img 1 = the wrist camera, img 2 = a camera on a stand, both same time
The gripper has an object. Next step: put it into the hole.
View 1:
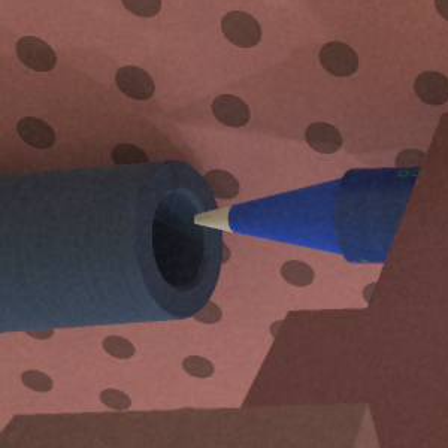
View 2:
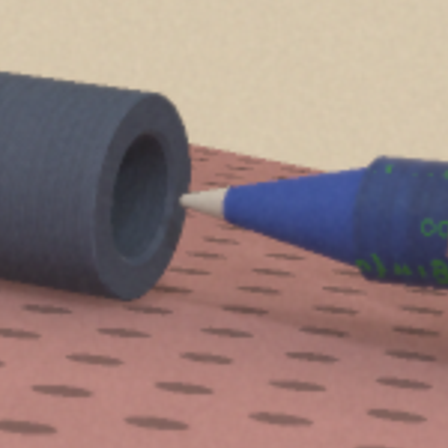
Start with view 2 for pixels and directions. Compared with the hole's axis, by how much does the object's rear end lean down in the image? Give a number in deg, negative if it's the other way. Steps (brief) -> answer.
Leading end at [183, 200]
30 mm back along its center line: [370, 218]
If it were straight, that would be at [371, 230]
The difference has a component of 11.3 px up in the image
At about 7.06 px/mm, that's 11.3 / 7.06 = 1.6 mm
Its rear end leans asin(1.6 / 30) = 3° that way, so its leading end points down in the image
Answer: -3
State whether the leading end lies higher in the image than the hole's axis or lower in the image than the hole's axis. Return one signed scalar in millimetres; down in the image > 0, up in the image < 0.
-0.5
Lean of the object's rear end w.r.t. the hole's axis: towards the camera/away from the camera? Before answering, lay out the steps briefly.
If it were straight, the object would be seen about 64° from end-on
It's seen about 62° from end-on
Its rear end leans 64 - 62 = 2° towards the camera, so its leading end points away from the camera
Answer: towards
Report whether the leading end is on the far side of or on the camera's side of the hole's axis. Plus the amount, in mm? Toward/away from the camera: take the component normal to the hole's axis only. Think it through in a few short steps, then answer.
View 2: leading end at [183, 200], hole at [144, 197]
View 1: leading end at [196, 219], hole at [182, 239]
Let g be the gap along the axis, d the offset away from view 2's camera, and s the offset downward in view 2
s ≈ -0.5 mm
In view 2 it looks 5.8 mm out along the axis: 0.89 g + 0.45 d = 5.8
In view 1 it looks -3.6 mm across the axis (down is positive): -0.88 d - 0.47 s = -3.6
Solving: g = 4.3 mm, d = 4.4 mm
Answer: far side, 4.4 mm
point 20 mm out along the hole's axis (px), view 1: [282, 231]
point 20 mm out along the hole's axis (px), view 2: [267, 216]
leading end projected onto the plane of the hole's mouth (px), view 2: [157, 196]
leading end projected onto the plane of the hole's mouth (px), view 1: [174, 221]
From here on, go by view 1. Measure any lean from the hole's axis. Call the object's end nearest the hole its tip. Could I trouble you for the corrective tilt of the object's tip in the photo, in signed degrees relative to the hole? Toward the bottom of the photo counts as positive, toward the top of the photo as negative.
+3°
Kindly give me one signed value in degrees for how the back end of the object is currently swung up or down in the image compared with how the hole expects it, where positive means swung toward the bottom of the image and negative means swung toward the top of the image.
+3°
